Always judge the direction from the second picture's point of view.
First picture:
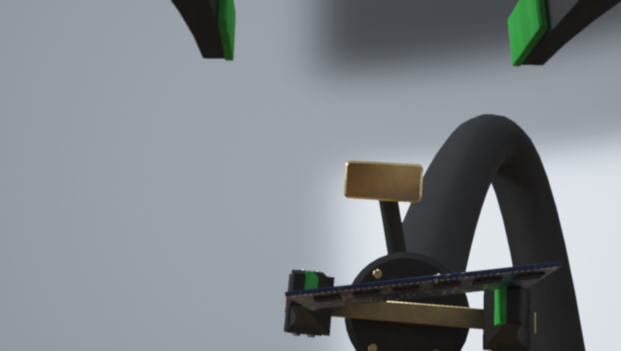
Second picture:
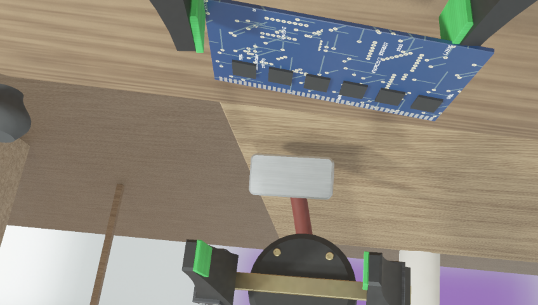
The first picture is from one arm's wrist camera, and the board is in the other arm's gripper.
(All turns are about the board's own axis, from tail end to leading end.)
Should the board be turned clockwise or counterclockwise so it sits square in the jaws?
counterclockwise
